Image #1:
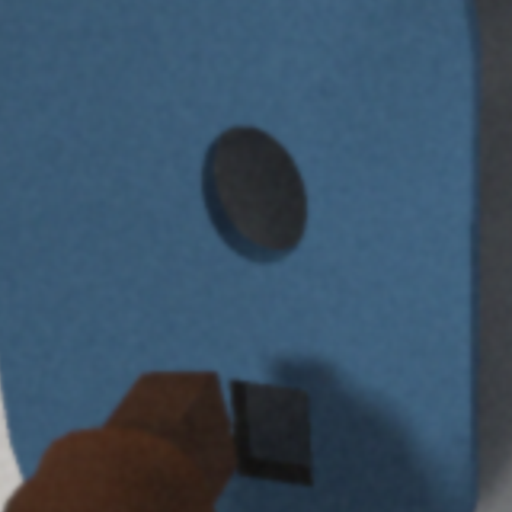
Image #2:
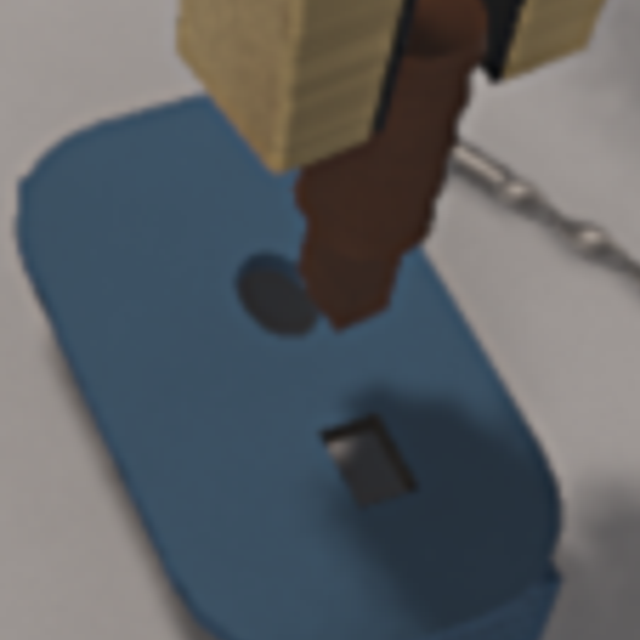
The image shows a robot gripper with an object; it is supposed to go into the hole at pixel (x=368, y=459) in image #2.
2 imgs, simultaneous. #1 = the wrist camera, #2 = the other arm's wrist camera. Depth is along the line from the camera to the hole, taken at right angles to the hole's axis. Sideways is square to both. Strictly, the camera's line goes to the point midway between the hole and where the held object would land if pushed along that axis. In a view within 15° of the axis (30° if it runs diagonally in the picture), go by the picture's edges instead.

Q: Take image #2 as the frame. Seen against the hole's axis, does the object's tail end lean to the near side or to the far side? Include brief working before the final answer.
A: Tip at (336, 310)
20 mm back along its center line: (376, 155)
If it were straight, that would be at (365, 158)
The difference has a component of 5.3 px to the far side
At about 9.69 px/mm, that's 5.3 / 9.69 = 0.5 mm
Its tail end leans asin(0.5 / 20) = 1° that way, so its tip points to the near side
Final answer: far side
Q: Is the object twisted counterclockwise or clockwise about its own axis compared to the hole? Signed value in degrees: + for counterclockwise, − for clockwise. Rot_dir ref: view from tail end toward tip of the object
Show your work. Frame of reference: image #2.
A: Across its tip, its midline runs from (322, 293) to (349, 328)
Matched to the hole, that would run from (325, 292) to (346, 329)
So it's rolled about 9° counterclockwise
Final answer: +9
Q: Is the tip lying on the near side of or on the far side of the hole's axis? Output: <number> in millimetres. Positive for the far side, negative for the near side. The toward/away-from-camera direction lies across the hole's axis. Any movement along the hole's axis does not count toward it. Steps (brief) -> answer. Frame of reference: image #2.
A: Image #2: tip at (336, 310), hole at (368, 459)
Image #1: tip at (205, 398), hole at (271, 433)
Let g be the gap along the axis, d the offset away from image #2's camera, and s the offset to the right in image #2
s ≈ -5.3 mm
In image #2 it looks 11.5 mm out along the axis: 0.56 g + 0.83 d + 0.02 s = 11.5
In image #1 it looks 0.4 mm out along the axis: 0.59 g - 0.8 d + 0.06 s = 0.4
Solving: g = 10.5 mm, d = 6.9 mm
Final answer: +6.9
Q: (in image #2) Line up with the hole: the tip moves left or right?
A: right
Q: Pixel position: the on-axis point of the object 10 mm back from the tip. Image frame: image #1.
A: (153, 476)
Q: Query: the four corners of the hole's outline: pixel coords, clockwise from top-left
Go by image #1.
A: (231, 381), (304, 392), (310, 484), (239, 473)
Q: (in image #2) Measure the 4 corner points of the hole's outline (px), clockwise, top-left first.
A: (321, 432), (376, 414), (417, 487), (360, 505)
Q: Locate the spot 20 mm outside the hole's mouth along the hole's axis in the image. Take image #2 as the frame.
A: (400, 321)
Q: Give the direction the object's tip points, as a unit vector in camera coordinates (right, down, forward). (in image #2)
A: [-0.06, 0.65, 0.75]
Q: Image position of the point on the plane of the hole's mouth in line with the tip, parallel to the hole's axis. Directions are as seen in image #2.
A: (322, 382)
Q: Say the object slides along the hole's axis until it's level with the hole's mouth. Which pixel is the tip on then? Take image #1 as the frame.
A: (259, 328)
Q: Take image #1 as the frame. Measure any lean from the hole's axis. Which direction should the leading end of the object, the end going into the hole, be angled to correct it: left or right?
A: right
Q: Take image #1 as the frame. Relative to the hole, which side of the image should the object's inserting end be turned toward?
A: Right
